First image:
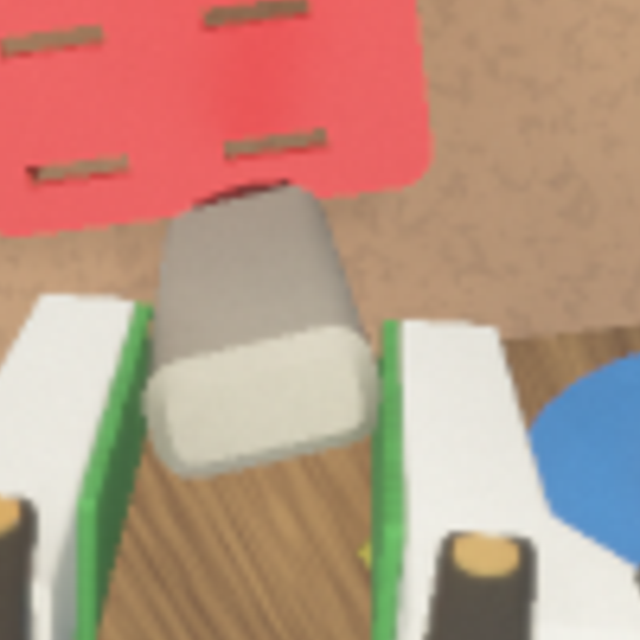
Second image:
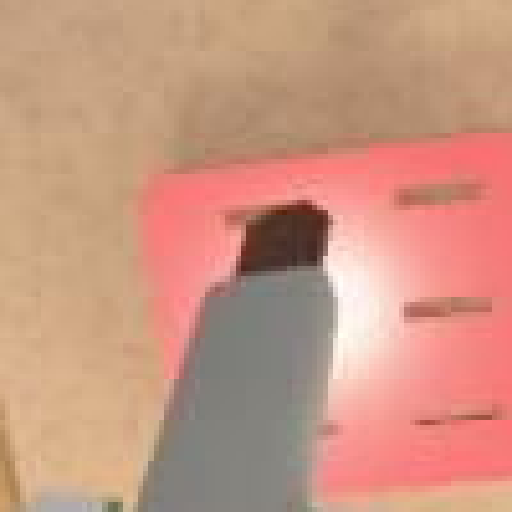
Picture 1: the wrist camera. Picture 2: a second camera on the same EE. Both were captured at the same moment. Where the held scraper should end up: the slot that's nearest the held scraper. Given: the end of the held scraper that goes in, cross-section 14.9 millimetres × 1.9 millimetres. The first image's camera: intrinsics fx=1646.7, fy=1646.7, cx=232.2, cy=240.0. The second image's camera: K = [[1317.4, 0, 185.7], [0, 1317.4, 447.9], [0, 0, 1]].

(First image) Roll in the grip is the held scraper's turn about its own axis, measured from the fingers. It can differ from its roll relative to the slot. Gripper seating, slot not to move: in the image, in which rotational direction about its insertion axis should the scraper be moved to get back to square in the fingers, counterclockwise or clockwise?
Clockwise
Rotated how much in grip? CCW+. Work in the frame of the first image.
+16°
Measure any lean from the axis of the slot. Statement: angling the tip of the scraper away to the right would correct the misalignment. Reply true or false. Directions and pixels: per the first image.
true
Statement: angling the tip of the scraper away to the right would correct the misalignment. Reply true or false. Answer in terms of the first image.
true
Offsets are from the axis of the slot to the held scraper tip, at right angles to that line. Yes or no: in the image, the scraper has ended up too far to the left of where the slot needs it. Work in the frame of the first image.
Yes
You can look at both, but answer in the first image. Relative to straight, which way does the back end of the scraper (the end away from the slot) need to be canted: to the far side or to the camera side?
Far side
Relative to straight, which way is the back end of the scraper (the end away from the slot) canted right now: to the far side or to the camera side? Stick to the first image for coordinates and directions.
Camera side
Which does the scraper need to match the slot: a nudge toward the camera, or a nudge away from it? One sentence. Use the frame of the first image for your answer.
It needs a nudge toward the camera.
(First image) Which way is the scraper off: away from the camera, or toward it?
away
